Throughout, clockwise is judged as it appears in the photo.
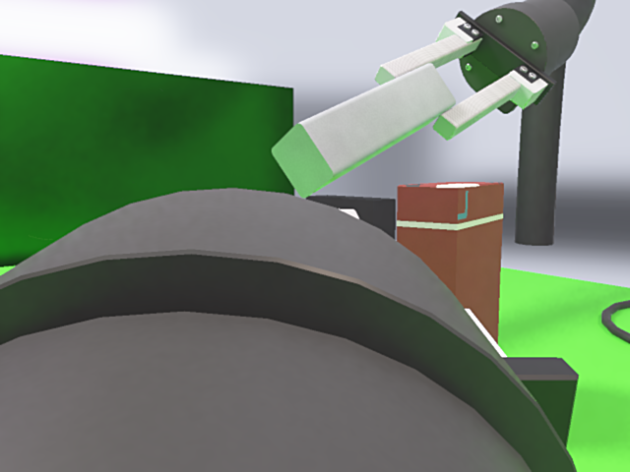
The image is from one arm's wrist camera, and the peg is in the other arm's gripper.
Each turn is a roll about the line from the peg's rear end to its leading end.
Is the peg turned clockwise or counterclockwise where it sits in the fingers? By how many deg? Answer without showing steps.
20° clockwise
